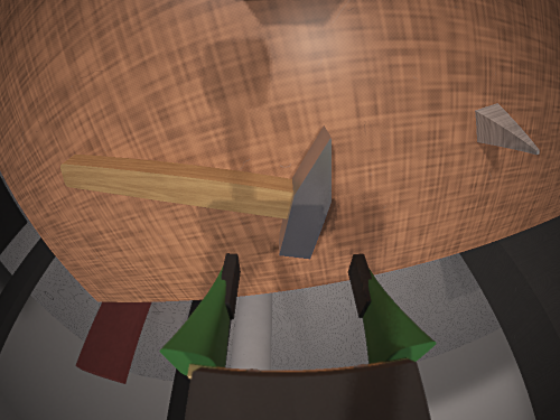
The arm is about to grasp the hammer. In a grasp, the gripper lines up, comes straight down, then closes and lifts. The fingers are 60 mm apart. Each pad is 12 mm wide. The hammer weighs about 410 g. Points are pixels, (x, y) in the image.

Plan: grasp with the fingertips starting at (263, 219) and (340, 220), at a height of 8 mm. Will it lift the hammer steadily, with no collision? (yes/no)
yes
